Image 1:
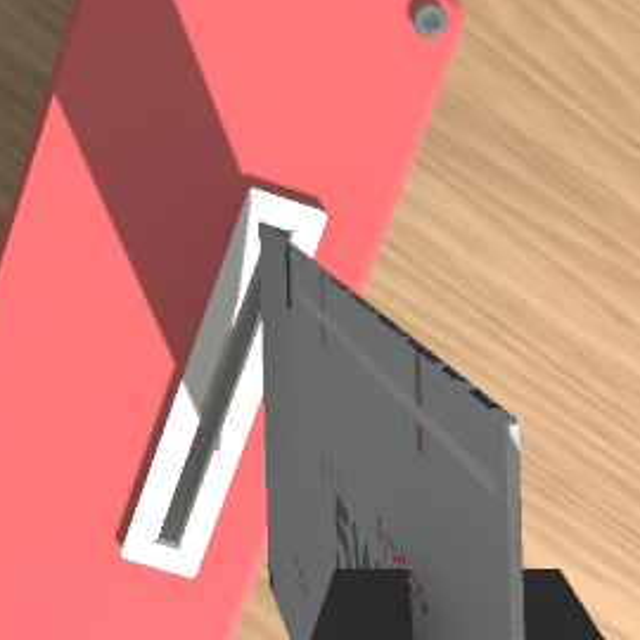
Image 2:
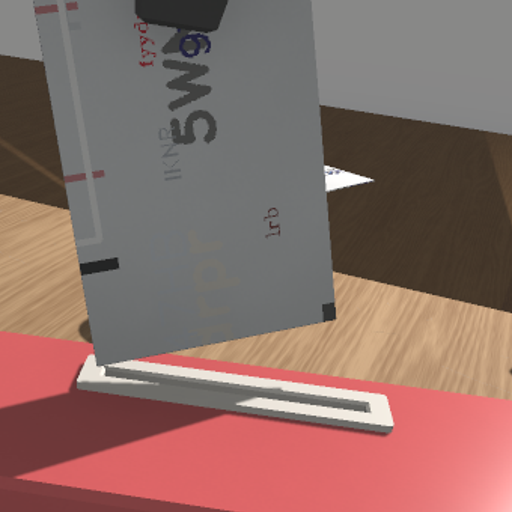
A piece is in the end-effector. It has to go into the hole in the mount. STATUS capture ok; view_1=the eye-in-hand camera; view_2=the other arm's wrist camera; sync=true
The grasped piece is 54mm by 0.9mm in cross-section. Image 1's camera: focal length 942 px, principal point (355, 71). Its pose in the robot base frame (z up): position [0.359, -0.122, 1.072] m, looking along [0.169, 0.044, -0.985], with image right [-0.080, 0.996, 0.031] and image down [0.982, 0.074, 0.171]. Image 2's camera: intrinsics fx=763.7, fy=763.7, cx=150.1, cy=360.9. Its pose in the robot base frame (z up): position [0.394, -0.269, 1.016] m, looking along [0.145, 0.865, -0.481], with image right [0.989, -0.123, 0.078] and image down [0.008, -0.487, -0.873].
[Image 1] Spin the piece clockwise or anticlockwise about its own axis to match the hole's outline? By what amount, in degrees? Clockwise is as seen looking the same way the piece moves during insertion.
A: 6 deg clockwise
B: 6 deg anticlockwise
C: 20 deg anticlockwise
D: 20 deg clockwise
D
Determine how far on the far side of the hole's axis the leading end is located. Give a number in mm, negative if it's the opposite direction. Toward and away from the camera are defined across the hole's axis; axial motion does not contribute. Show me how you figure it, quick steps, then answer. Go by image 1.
Image 1: leading end at (266, 401), hole at (221, 390)
Image 2: leading end at (219, 342), hole at (233, 388)
Let g be the gap along the axis, d the offset away from image 1's camera, and s the offset to the right in image 1
s ≈ 7.1 mm
In image 1 it looks 0.4 mm out along the axis: 0.49 g + 0.87 d - 0.04 s = 0.4
In image 2 it looks 9.4 mm out along the axis: 0.87 g + 0.1 d + 0.49 s = 9.4
Solving: g = 7.2 mm, d = -3.3 mm
Answer: -3.3
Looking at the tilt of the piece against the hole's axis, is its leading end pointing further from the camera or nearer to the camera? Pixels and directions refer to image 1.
further
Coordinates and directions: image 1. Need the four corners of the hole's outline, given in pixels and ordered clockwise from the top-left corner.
(269, 225), (288, 232), (175, 545), (157, 540)
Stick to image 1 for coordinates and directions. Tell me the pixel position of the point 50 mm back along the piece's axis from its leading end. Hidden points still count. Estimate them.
(361, 568)
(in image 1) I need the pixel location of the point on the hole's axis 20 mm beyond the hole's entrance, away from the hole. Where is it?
(205, 464)
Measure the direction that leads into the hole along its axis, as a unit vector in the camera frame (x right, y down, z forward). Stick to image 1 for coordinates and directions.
[-0.03, -0.17, 0.98]
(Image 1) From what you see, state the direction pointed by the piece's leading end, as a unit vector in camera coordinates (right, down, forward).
[-0.28, 0.01, 0.96]
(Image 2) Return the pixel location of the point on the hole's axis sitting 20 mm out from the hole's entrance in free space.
(246, 303)
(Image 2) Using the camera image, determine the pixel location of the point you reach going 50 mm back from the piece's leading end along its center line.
(188, 101)
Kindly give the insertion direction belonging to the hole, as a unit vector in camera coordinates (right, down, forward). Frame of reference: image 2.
[-0.08, 0.87, 0.48]
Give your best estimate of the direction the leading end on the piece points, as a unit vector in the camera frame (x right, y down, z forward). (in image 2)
[0.15, 0.95, 0.28]
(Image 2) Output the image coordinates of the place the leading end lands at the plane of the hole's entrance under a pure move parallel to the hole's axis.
(215, 371)
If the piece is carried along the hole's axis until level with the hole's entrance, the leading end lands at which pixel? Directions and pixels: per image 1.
(269, 378)
